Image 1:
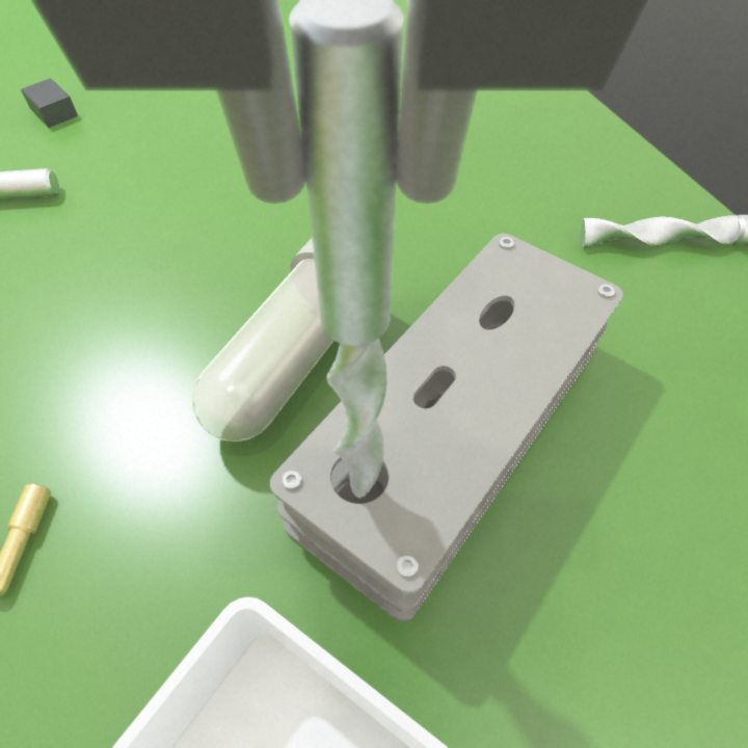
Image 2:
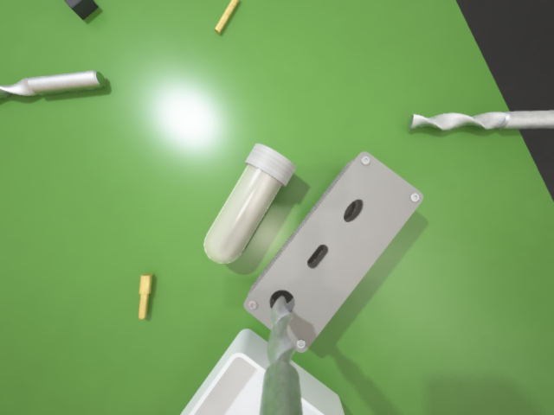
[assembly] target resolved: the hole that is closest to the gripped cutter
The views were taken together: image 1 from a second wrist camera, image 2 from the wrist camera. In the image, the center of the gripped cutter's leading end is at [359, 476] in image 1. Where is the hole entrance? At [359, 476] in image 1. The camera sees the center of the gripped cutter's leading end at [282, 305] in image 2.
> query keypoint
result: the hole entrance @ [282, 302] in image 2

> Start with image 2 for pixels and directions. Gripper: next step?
It's lined up and straight, so guide it straight in.
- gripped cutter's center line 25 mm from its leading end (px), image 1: [358, 431]
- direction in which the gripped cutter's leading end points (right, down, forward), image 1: [0.00, 0.57, 0.82]
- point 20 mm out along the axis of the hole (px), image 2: [281, 316]
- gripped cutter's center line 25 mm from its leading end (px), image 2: [282, 324]
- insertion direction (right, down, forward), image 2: [0.03, 0.03, 1.00]
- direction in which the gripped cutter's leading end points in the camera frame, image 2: [0.03, 0.03, 1.00]
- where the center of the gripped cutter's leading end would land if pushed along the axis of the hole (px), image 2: [282, 304]
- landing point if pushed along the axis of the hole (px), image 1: [359, 479]
